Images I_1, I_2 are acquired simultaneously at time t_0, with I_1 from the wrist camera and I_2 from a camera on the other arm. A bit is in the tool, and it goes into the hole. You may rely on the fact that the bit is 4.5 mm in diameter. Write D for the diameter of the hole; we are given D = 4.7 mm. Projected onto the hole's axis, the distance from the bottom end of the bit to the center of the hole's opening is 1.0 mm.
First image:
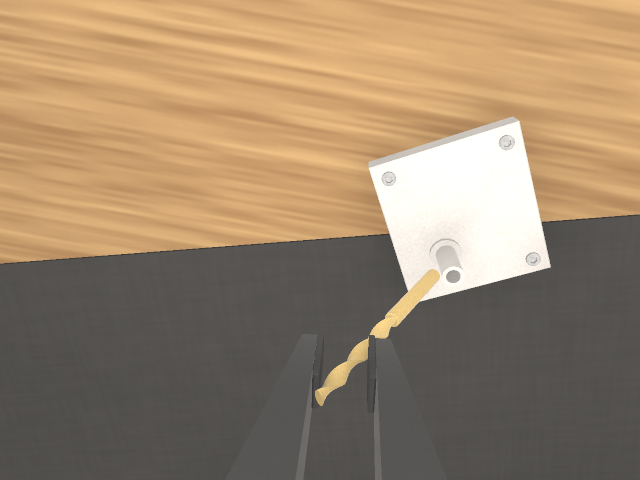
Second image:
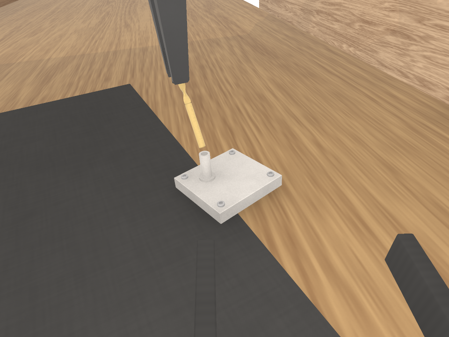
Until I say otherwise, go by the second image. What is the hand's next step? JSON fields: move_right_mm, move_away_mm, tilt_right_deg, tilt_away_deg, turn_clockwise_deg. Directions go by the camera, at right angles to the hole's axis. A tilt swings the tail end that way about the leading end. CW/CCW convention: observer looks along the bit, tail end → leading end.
{"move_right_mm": 0.6, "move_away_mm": -6.5, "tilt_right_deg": 11, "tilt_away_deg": -28, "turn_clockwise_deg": 0}
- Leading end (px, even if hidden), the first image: [434, 274]
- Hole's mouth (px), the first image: [453, 276]
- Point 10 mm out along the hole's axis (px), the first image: [458, 290]
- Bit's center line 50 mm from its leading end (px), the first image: [356, 357]
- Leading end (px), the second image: [202, 147]
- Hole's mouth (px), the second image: [204, 153]
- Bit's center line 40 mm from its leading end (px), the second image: [183, 89]
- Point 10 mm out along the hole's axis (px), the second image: [202, 140]
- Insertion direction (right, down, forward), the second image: [0.07, 0.82, 0.57]
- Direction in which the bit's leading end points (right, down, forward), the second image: [0.31, 0.94, 0.13]
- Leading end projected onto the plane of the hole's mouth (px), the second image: [202, 148]
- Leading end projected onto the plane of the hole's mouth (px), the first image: [433, 273]
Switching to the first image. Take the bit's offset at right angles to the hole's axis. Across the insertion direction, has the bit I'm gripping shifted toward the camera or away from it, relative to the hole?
It has shifted toward the camera.
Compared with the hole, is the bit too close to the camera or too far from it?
Too close
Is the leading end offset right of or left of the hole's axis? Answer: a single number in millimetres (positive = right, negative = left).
-6
